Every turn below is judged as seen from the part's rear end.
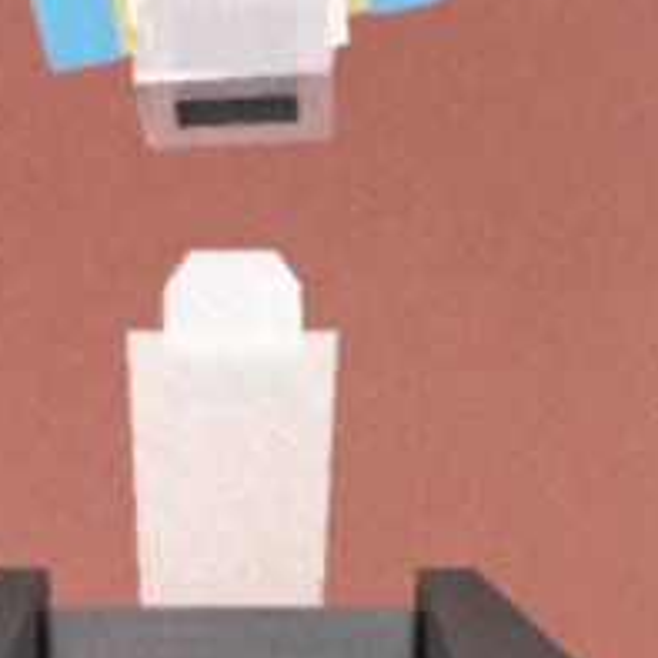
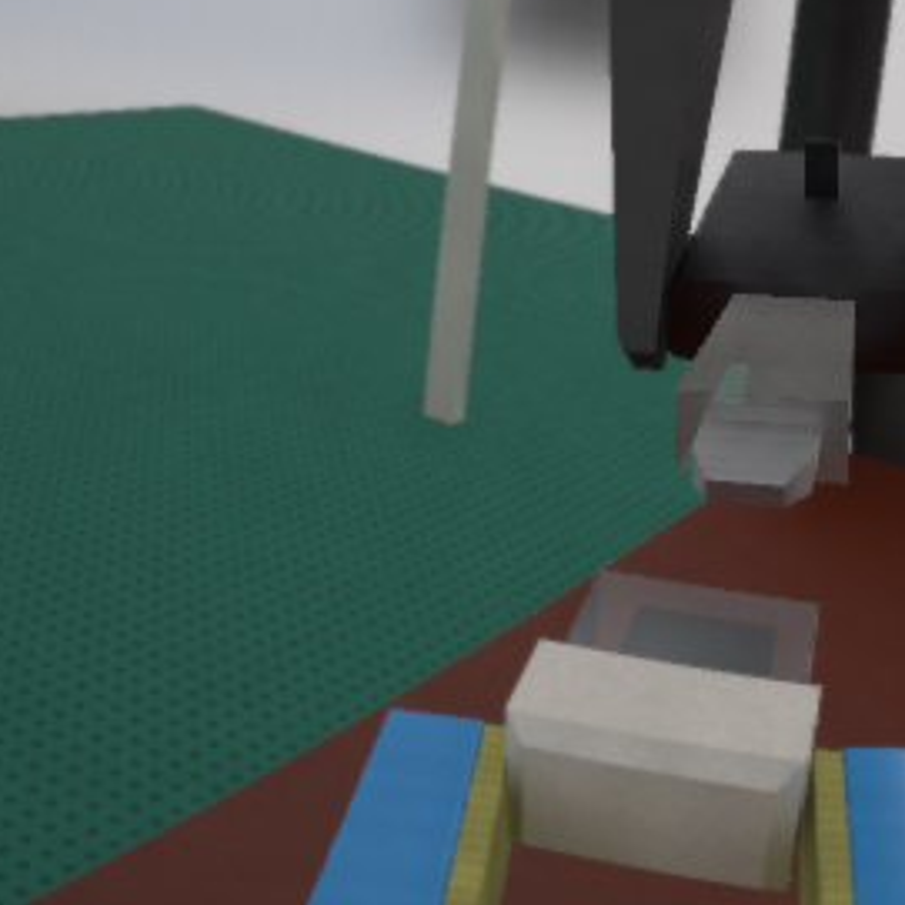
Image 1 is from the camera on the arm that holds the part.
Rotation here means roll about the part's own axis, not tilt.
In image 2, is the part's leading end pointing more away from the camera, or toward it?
toward
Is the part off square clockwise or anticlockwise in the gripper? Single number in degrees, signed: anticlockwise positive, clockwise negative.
0
